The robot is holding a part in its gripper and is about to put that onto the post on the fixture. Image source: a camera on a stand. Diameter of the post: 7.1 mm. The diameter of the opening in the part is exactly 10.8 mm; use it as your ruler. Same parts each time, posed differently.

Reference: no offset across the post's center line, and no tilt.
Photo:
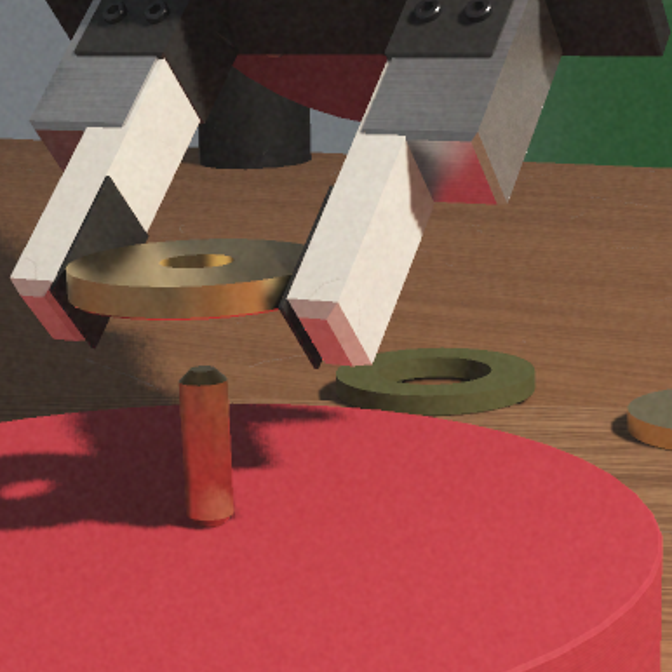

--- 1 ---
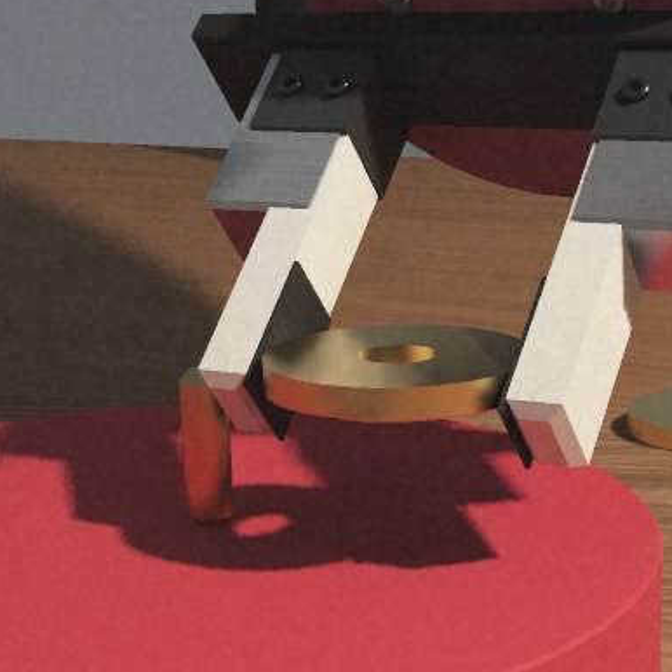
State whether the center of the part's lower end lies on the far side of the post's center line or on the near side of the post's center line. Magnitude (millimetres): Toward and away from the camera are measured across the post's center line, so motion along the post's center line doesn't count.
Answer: near side, 16 mm
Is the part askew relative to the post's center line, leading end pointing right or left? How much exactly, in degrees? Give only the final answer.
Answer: 0°
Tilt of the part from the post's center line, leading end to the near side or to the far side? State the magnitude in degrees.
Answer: 0°
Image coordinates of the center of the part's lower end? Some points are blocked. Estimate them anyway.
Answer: [398, 386]
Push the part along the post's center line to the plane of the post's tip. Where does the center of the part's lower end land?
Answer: [398, 387]

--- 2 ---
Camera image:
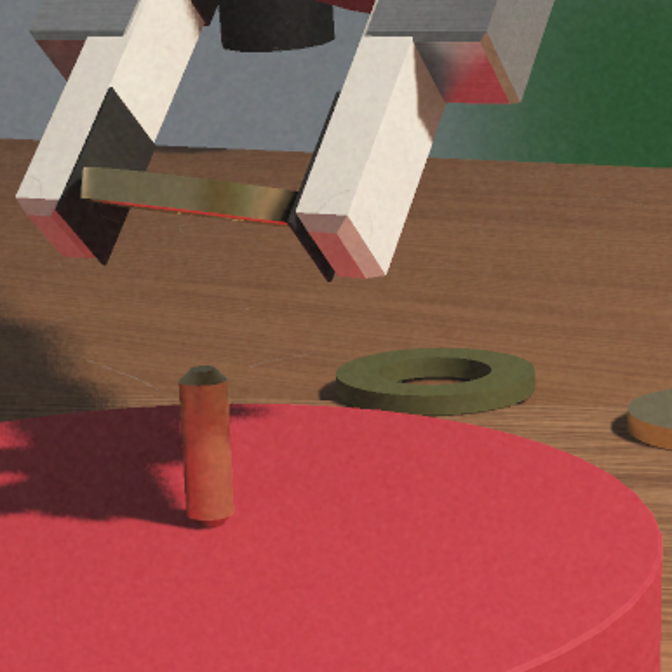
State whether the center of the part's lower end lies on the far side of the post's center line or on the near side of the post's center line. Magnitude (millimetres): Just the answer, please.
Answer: near side, 1 mm
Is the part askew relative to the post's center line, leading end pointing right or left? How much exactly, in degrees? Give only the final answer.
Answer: left, 10°
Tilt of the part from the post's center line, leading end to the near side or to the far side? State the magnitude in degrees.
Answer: near side, 10°
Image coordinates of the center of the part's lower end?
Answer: [211, 216]
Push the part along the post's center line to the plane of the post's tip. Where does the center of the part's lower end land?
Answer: [219, 370]

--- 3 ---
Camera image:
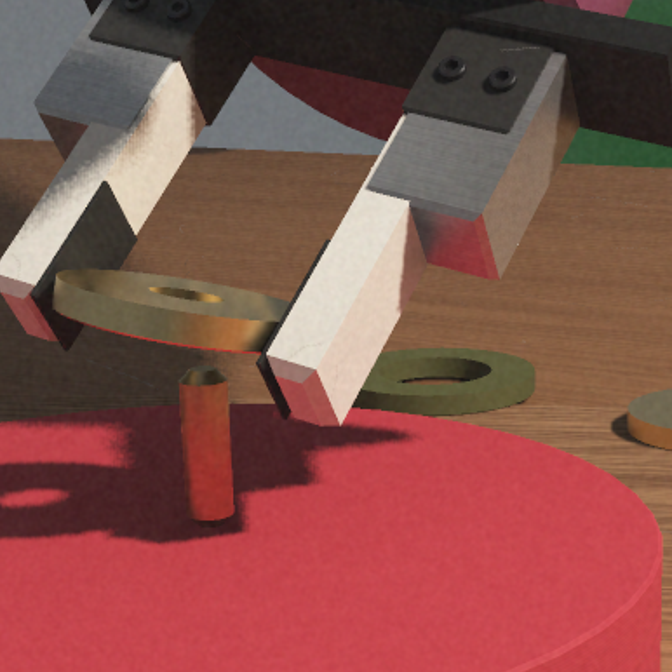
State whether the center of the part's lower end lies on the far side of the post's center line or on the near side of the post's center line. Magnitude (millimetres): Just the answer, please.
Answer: near side, 2 mm
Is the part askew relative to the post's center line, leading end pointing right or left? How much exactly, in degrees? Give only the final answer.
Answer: left, 12°
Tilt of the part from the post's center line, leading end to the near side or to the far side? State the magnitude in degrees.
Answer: near side, 4°
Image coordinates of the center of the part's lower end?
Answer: [181, 326]
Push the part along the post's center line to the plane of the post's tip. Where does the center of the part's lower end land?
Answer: [184, 373]

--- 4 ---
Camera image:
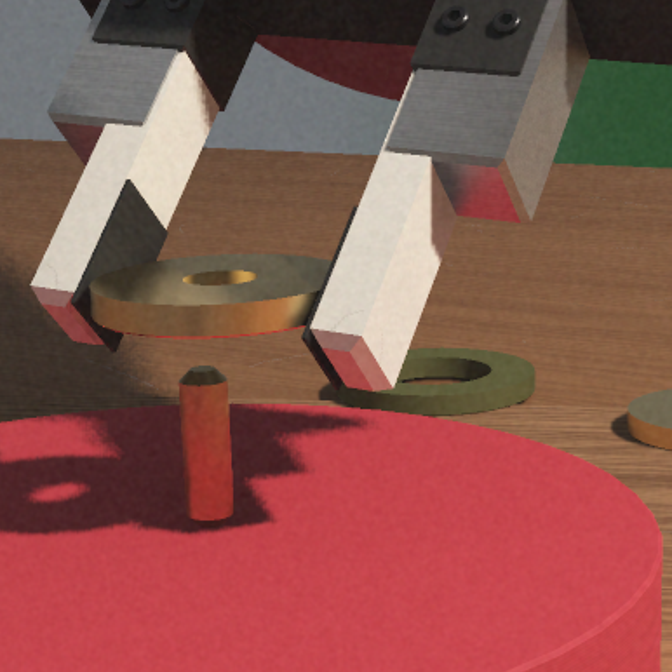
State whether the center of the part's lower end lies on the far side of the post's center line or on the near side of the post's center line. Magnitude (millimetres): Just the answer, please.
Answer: near side, 1 mm
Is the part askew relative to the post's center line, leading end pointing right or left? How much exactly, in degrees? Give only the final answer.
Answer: 0°
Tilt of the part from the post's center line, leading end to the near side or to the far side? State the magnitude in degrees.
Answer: 0°
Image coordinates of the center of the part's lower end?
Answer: [222, 309]
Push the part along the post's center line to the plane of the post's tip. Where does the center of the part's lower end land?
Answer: [225, 369]

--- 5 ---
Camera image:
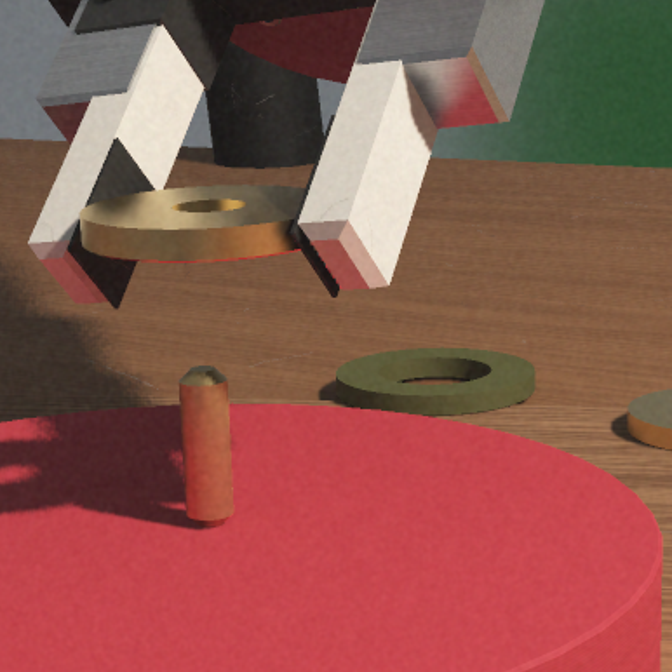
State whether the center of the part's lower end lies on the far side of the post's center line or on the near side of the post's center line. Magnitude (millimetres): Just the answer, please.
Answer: far side, 4 mm
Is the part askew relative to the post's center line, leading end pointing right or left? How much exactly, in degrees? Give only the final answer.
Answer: 0°
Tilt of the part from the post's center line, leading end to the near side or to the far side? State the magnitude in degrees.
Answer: far side, 1°
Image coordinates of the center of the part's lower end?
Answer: [211, 237]
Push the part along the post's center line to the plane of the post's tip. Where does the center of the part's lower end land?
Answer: [217, 361]

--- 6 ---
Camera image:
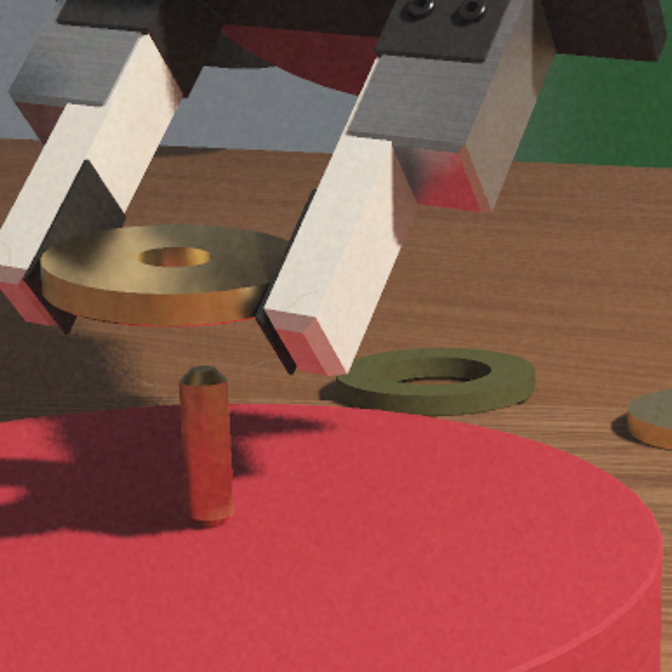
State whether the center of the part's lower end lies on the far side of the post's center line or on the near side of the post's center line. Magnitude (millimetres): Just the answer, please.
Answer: near side, 3 mm
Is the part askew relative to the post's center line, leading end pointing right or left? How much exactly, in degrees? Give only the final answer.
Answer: left, 2°
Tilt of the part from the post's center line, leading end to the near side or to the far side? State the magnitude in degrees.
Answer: far side, 5°
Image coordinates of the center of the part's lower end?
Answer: [174, 288]
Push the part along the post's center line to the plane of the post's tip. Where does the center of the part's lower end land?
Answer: [179, 375]

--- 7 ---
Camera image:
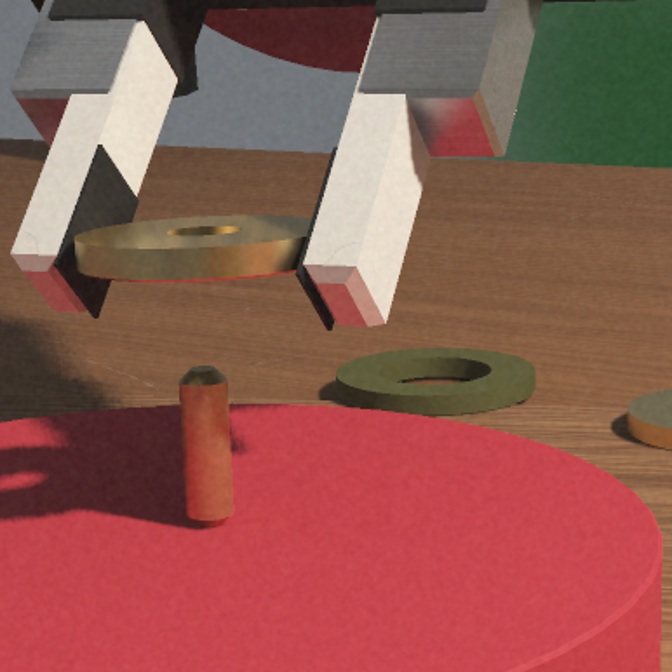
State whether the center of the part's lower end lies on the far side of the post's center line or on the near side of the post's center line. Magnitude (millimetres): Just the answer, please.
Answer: far side, 2 mm
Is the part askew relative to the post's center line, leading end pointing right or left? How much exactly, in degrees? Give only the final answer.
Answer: 0°
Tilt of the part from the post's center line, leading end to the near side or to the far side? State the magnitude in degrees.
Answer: near side, 3°
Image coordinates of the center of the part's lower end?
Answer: [206, 262]
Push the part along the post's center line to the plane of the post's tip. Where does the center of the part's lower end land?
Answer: [211, 364]
